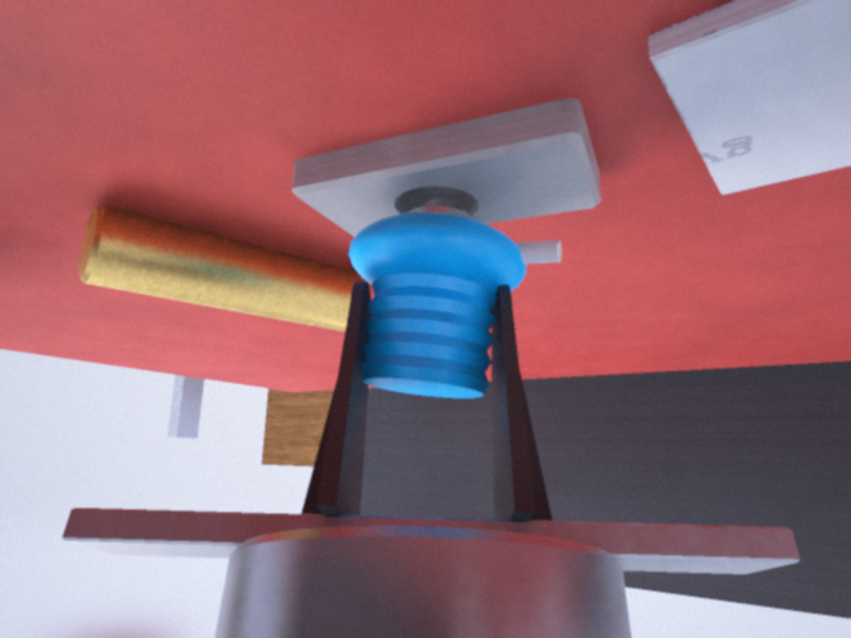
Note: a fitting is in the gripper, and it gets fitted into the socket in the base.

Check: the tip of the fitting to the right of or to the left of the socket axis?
right
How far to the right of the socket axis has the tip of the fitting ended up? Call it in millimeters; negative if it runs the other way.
+1.9
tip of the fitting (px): (443, 207)
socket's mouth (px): (436, 205)
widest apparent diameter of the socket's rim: 76 px
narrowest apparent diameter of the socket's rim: 33 px
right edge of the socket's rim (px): (474, 206)
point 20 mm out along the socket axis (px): (434, 279)
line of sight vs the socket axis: 65°
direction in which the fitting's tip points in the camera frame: [0.11, -0.96, 0.24]
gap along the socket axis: 0.6 mm
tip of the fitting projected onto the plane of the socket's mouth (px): (443, 205)
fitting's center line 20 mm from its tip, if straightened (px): (442, 281)
